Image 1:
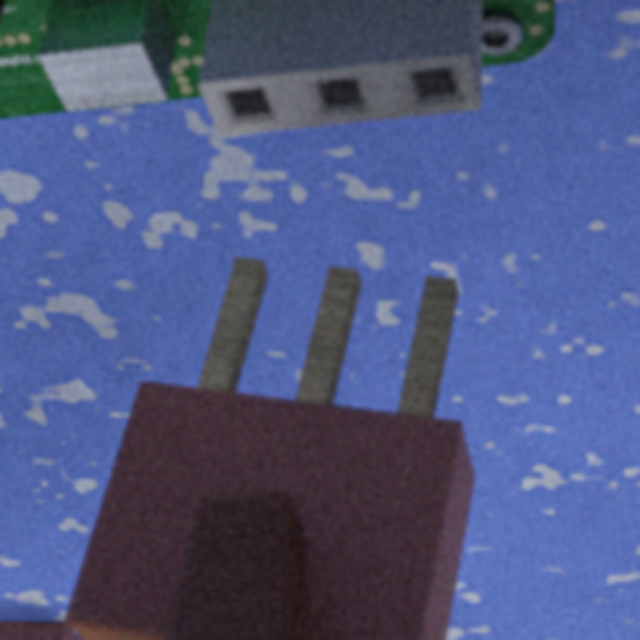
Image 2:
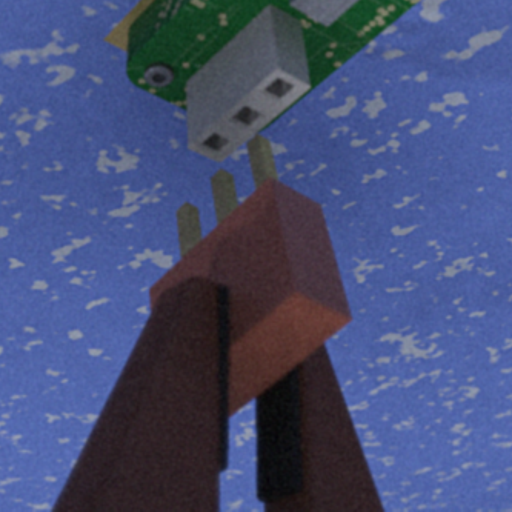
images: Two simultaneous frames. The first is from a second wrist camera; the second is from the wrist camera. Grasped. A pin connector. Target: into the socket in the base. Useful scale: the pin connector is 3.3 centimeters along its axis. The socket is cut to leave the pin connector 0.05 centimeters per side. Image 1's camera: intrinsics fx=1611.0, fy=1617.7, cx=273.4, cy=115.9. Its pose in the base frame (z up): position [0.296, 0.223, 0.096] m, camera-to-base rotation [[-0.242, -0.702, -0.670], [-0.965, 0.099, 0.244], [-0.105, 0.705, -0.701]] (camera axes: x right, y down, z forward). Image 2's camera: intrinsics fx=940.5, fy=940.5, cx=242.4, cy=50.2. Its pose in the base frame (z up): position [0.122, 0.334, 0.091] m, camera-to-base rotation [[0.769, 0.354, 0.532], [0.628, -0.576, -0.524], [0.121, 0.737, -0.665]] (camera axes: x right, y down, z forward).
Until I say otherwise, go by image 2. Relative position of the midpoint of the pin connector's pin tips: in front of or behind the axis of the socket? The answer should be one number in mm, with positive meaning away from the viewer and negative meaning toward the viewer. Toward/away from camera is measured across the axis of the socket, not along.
-4
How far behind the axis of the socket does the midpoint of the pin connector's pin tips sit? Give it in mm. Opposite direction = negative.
-4
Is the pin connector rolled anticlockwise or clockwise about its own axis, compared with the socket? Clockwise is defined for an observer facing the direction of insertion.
Clockwise
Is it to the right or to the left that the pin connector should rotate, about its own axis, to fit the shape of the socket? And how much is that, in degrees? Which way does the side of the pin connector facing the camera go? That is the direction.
3° left
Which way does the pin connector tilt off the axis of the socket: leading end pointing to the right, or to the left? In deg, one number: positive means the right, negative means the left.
-5
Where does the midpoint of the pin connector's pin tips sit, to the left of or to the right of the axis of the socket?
Left
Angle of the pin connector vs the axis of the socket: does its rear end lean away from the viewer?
No
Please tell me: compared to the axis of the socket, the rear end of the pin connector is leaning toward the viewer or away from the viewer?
Toward
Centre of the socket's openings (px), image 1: [339, 96]
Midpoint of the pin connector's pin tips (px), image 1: [345, 275]
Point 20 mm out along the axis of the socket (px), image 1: [324, 296]
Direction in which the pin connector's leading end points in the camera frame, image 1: [0.24, -0.79, 0.56]
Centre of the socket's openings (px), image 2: [247, 118]
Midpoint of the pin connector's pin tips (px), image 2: [221, 176]
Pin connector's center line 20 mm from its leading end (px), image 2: [239, 283]
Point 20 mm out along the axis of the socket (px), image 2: [255, 223]
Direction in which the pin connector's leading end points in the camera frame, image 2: [-0.13, -0.58, 0.80]
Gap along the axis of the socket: 14 mm
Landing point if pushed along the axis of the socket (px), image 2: [218, 104]
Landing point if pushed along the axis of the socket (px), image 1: [354, 140]
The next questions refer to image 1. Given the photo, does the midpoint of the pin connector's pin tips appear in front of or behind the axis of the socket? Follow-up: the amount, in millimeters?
6 mm behind
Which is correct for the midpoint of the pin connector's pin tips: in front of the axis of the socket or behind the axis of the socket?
Behind
